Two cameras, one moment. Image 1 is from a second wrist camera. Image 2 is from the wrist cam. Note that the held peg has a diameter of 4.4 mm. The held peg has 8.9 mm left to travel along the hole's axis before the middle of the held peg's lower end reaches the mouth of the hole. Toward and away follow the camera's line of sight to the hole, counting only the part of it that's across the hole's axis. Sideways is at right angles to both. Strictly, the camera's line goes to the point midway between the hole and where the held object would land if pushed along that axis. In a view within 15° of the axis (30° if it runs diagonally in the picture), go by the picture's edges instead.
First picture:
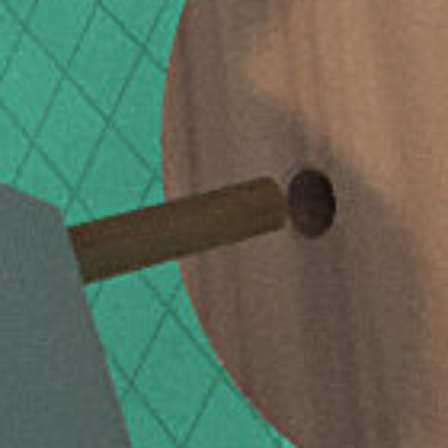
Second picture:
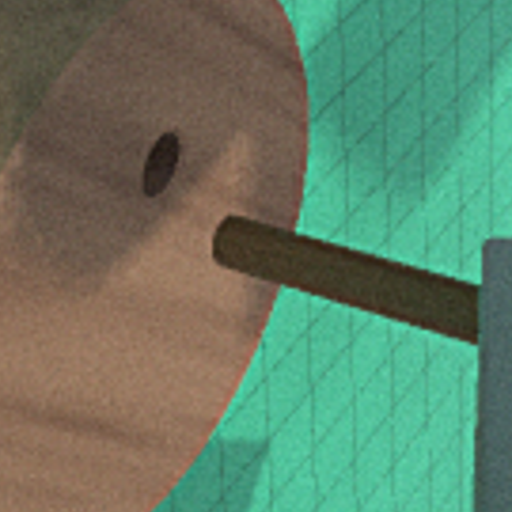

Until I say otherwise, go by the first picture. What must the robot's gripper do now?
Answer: Swing the held peg's back end 11° toward the top of the picture and 4° to the near side, pivoting on its tip. Move the held peg 4 mm to the far side. Then push it straight in.

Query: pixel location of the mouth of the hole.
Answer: (306, 202)

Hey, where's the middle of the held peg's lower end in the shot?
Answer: (268, 204)

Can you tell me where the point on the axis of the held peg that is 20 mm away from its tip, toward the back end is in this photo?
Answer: (81, 254)

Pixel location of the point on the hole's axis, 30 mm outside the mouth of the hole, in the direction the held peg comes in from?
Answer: (45, 198)

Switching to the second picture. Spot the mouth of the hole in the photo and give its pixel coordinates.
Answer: (164, 166)

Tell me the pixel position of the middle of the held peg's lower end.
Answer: (228, 240)

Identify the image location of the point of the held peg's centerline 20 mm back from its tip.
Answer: (420, 297)

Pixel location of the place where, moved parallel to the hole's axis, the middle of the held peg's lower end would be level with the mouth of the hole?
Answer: (145, 205)

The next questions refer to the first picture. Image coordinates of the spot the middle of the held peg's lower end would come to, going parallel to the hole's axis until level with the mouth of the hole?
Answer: (339, 205)
